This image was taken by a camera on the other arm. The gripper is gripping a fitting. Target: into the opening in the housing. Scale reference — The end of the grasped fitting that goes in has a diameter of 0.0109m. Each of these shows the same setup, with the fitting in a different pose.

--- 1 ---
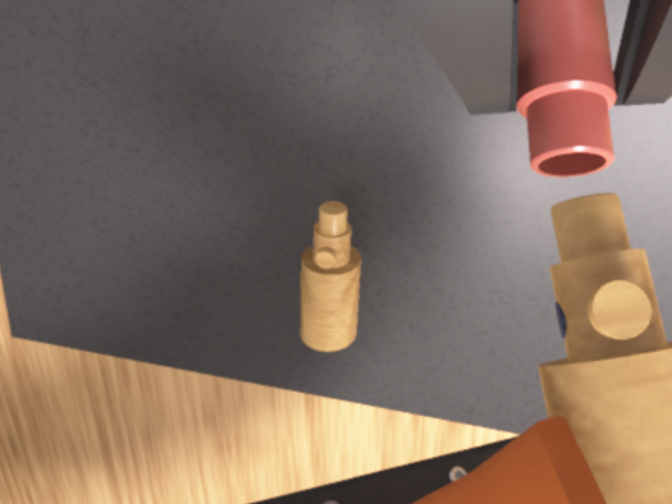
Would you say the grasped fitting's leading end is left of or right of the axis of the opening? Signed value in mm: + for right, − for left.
+1.3
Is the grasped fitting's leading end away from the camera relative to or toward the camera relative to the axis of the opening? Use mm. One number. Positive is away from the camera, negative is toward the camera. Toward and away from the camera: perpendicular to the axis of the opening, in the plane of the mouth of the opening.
-1.5
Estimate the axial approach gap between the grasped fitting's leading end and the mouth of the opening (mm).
6.9

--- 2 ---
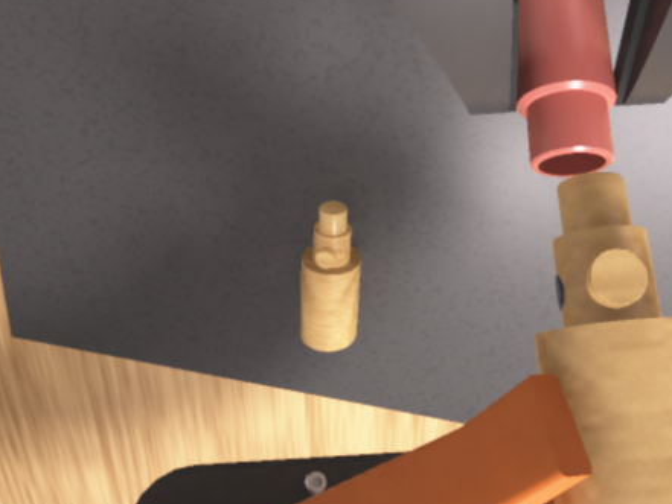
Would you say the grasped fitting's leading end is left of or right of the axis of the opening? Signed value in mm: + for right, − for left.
+2.6
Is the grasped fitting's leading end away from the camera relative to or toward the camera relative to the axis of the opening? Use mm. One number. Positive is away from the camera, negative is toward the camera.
+1.2
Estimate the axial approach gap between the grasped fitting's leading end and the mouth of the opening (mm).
3.0

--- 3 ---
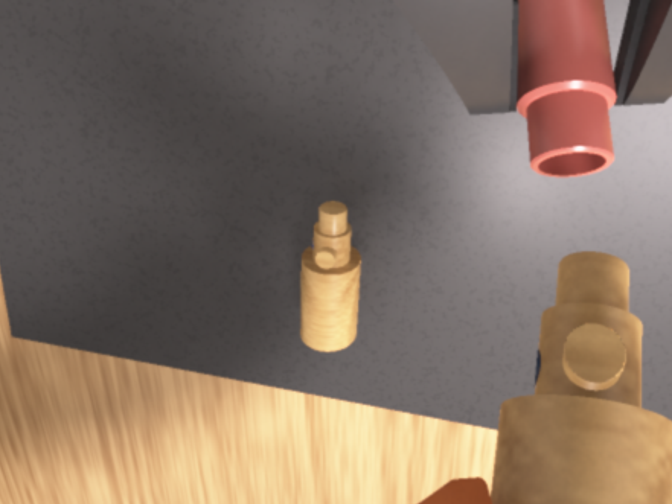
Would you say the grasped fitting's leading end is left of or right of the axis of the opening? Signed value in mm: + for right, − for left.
+1.8
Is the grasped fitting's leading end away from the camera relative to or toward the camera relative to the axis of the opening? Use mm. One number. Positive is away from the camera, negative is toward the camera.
+1.6
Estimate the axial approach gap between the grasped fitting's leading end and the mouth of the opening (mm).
16.7

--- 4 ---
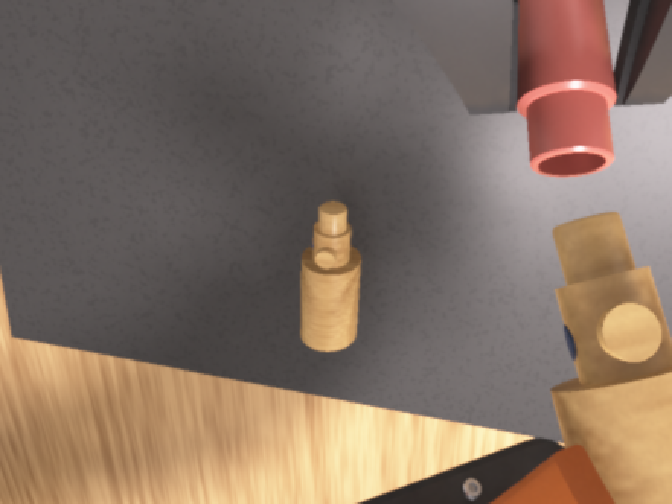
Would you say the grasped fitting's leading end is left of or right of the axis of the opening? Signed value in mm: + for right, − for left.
+1.1
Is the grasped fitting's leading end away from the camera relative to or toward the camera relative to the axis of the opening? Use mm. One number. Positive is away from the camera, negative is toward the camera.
-1.0
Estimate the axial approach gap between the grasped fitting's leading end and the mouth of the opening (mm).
10.0

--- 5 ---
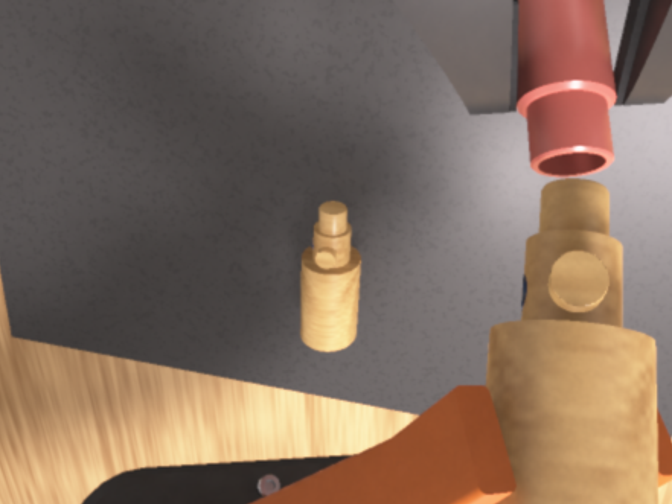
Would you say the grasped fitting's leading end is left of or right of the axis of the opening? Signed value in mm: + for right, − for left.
+0.1
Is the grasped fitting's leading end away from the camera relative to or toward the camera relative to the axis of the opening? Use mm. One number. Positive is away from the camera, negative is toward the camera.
-0.1
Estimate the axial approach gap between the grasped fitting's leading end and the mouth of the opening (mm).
4.6
